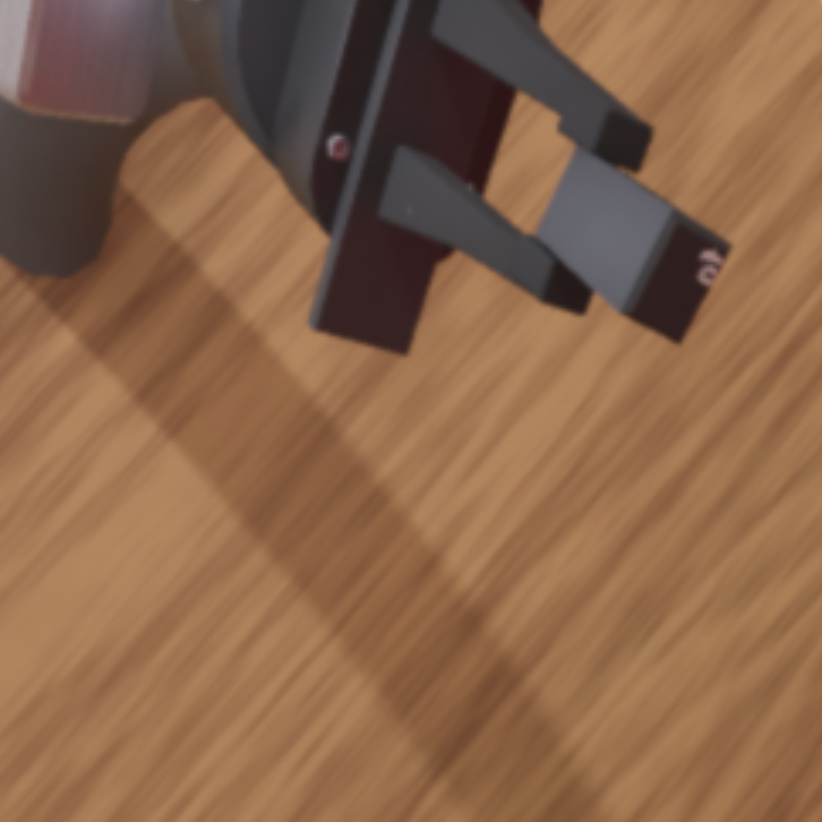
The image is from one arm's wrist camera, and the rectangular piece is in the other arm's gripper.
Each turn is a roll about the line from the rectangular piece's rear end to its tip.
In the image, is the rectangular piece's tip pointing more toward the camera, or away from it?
Toward
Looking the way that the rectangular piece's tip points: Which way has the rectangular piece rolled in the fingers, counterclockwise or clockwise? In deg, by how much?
Counterclockwise, 6.6°
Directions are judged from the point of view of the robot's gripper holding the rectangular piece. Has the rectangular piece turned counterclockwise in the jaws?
Yes
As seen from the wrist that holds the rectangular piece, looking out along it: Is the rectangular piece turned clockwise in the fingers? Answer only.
No
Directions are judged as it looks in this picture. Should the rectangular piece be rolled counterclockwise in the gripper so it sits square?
Yes
